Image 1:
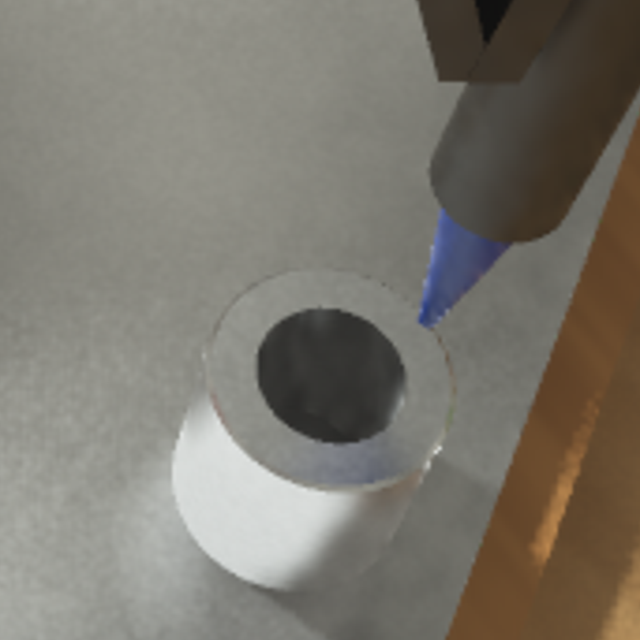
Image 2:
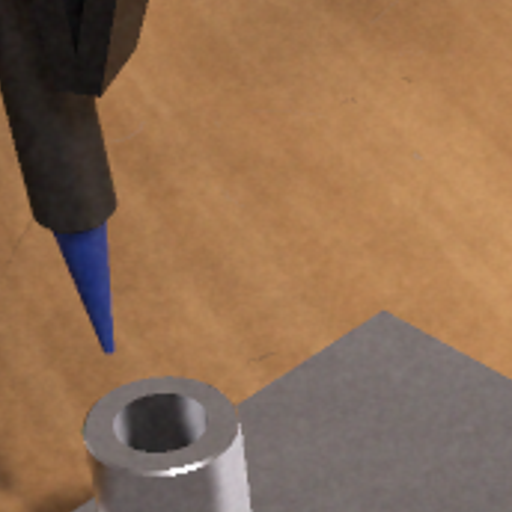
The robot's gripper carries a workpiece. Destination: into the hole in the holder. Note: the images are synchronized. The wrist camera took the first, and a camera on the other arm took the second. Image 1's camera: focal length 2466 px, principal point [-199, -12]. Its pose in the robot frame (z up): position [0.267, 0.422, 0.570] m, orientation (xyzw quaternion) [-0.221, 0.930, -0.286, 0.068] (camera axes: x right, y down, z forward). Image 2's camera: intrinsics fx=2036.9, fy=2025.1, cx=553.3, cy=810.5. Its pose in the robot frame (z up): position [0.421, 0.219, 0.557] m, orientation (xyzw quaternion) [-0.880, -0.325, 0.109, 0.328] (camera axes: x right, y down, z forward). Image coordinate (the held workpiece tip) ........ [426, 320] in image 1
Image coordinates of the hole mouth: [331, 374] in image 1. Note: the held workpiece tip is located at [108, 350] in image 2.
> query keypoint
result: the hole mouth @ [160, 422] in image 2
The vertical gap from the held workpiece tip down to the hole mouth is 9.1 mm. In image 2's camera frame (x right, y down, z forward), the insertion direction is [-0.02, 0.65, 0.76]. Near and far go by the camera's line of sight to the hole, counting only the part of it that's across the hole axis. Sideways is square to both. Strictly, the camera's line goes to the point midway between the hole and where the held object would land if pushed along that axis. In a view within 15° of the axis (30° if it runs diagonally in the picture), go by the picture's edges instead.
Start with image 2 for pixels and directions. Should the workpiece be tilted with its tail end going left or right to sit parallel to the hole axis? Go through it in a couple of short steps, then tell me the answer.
Tip at [108, 350]
30 mm back along its center line: [52, 112]
If it were straight, that would be at [66, 110]
The difference has a component of 14.3 px left
At about 9.99 px/mm, that's 14.3 / 9.99 = 1.4 mm
Its tail end leans asin(1.4 / 30) = 3° that way, so its tip points right
So: right

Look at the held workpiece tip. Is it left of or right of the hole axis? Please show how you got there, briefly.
Tip at [108, 350], hole at [160, 422]
Gap along the axis ≈ 9.1 mm
Pushed straight in, it lands at [120, 414]
Its miss has a component of 38.8 px left
Scale that way ≈ 8.72 px/mm
Offset = 38.8 / 8.72 = 4.4 mm
So: left

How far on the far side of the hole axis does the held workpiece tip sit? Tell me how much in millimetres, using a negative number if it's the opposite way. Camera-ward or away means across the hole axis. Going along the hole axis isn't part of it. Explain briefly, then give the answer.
Image 2: tip at [108, 350], hole at [160, 422]
Image 1: tip at [426, 320], hole at [331, 374]
Let g be the gap along the axis, d the offset away from image 2's camera, and s the offset to the right in image 2
s ≈ -4.5 mm
In image 2 it looks 8.6 mm out along the axis: 0.79 g + 0.62 d + 0.01 s = 8.6
In image 1 it looks 6.1 mm out along the axis: 0.47 g - 0.53 d - 0.71 s = 6.1
Solving: g = 9.0 mm, d = 2.5 mm
So: 2.5

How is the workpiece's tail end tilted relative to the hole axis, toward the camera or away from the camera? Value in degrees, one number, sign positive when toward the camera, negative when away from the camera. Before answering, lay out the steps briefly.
Tip at [108, 350]
30 mm back along its center line: [52, 112]
If it were straight, that would be at [66, 110]
The difference has a component of 0.3 px toward the camera
At about 5.21 px/mm, that's 0.3 / 5.21 = 0.1 mm
Its tail end leans asin(0.1 / 30) = 0° that way
So: 0
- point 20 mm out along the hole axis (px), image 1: [384, 245]
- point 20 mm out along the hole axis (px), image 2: [137, 277]
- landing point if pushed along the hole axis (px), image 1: [400, 376]
